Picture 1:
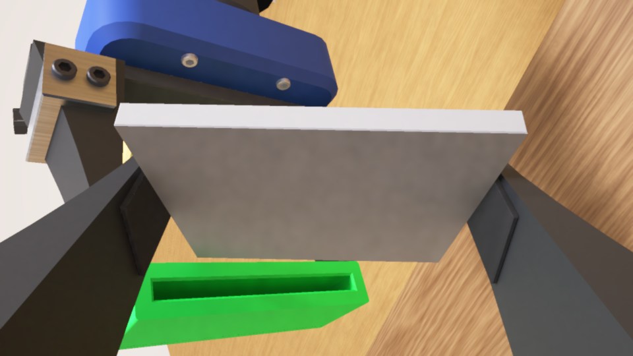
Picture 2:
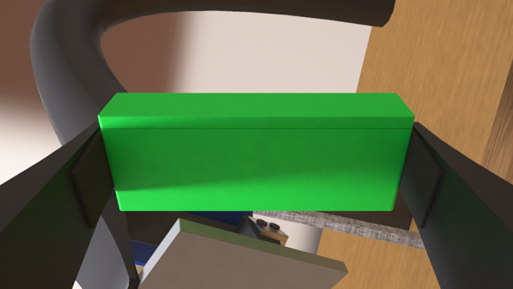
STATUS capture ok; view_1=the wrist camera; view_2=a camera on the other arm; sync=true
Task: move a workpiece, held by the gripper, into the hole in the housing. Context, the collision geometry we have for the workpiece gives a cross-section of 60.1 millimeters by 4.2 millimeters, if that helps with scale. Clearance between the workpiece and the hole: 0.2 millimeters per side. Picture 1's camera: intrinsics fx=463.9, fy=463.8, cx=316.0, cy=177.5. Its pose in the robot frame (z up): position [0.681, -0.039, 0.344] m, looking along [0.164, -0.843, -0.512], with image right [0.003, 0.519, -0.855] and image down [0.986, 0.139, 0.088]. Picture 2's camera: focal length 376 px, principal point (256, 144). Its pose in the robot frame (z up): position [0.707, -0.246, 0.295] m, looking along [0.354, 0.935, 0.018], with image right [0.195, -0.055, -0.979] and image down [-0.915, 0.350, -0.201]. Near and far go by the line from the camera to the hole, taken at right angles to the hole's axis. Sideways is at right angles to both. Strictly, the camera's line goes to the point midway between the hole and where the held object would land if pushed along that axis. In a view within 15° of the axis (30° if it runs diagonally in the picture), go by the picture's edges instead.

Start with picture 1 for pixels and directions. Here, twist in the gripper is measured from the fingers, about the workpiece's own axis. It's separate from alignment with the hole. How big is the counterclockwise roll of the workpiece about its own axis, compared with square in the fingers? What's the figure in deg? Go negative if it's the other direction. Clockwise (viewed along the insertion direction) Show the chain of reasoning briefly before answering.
Across its leading end, its midline runs from (198, 249) to (437, 254)
Square in the fingers, that would run from (198, 249) to (437, 254)
So it's rolled about 0°
=> 0
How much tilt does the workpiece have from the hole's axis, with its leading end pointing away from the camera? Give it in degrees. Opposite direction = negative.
29
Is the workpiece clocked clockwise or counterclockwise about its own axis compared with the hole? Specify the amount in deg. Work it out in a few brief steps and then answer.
Across its leading end, its midline runs from (198, 249) to (437, 254)
Matched to the hole, that would run from (198, 279) to (430, 226)
So it's rolled about 15° clockwise
=> clockwise, 15°
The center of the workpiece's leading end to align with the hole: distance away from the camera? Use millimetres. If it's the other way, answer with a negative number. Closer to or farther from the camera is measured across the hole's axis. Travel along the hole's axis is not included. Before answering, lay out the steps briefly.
Picture 1: leading end at (317, 252), hole at (267, 285)
Picture 2: leading end at (274, 248), hole at (256, 194)
Let g be the gap along the axis, d the offset away from picture 1's camera, and s the offset downward in picture 1
s ≈ 1.0 mm
In picture 1 it looks 14.8 mm out along the axis: 0.57 g + 0.82 d - 0.01 s = 14.8
In picture 2 it looks 5.1 mm across the axis (right is positive): 0.87 d + 0.49 s = 5.1
Solving: g = 18.4 mm, d = 5.3 mm
=> -5.3
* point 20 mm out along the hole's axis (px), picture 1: (306, 255)
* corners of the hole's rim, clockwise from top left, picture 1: (153, 280), (351, 274), (355, 288), (154, 299)
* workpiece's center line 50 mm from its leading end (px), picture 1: (320, 139)
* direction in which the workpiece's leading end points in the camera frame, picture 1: [0.00, 0.50, 0.87]
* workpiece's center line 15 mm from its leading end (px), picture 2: (246, 278)
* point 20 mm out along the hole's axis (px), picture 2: (256, 248)
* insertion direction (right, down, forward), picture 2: [0.00, -0.86, -0.51]
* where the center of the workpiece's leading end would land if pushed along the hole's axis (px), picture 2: (275, 198)
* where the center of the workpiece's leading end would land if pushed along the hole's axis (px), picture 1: (282, 278)
